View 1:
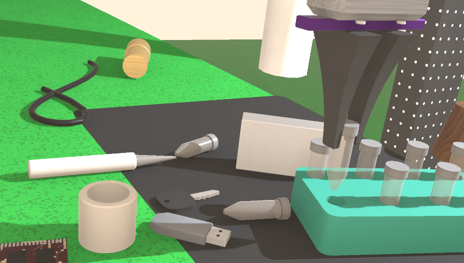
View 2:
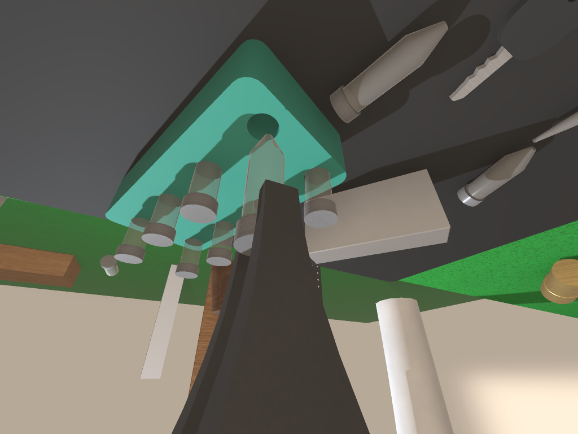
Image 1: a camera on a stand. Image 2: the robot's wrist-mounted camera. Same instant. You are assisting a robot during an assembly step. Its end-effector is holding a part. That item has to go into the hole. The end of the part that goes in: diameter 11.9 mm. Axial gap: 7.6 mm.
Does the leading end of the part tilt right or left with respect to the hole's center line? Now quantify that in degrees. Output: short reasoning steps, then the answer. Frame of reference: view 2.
Leading end at (268, 137)
20 mm back along its center line: (265, 179)
If it were straight, that would be at (265, 179)
The difference has a component of 0.0 px right
At about 3.17 px/mm, that's 0.0 / 3.17 = 0.0 mm
Its tail end leans asin(0.0 / 20) = 0° that way
Final answer: 0°
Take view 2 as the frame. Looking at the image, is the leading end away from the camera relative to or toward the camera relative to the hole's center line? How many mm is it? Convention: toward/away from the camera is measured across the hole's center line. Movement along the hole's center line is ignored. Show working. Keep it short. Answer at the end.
View 2: leading end at (268, 137), hole at (263, 127)
View 1: leading end at (333, 189), hole at (335, 200)
Let g be the gap along the axis, d the offset away from view 2's camera, and s the offset to the right in view 2
s ≈ 2.1 mm
In view 2 it looks 2.9 mm out along the axis: 0.61 g + 0.79 d - 0.01 s = 2.9
In view 1 it looks 6.3 mm out along the axis: 0.9 g + 0.41 d + 0.16 s = 6.3
Solving: g = 7.6 mm, d = -2.2 mm
Final answer: toward, 2.2 mm
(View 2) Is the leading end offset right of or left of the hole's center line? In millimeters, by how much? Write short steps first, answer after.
Leading end at (268, 137), hole at (263, 127)
Gap along the axis ≈ 7.6 mm
Pushed straight in, it lands at (269, 123)
Its miss has a component of 5.7 px right
Scale that way ≈ 2.64 px/mm
Offset = 5.7 / 2.64 = 2.2 mm
Final answer: right, 2.2 mm
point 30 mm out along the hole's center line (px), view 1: (345, 156)
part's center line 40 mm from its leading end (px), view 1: (345, 128)
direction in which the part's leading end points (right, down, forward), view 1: [-0.11, 0.93, 0.35]
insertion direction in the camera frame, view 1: [-0.11, 0.93, 0.35]
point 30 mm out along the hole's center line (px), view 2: (257, 188)
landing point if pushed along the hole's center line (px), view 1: (331, 200)
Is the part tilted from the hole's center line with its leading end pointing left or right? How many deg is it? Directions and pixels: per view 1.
0°
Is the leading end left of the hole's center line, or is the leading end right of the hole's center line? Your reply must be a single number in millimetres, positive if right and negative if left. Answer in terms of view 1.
-2.8
